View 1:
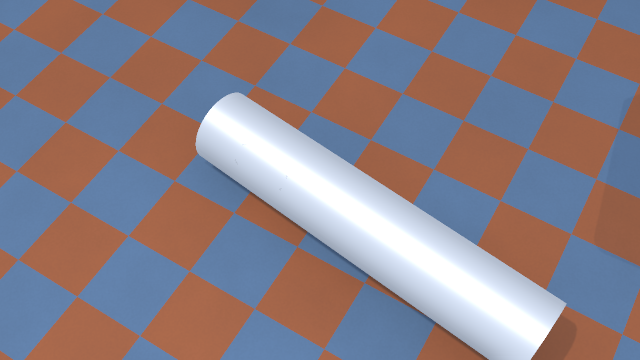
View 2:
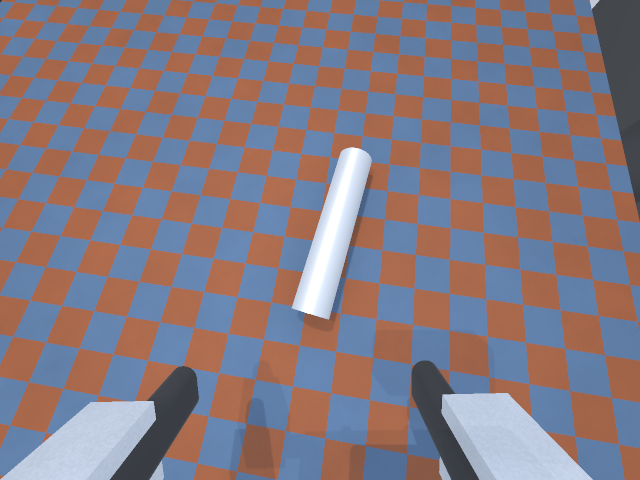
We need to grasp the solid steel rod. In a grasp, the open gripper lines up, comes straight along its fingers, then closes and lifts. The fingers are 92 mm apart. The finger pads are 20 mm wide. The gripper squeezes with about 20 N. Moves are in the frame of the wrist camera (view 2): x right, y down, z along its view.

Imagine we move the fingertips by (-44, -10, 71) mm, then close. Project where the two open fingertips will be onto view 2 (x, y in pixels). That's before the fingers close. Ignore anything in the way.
(184, 314) and (313, 310)

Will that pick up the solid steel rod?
No.
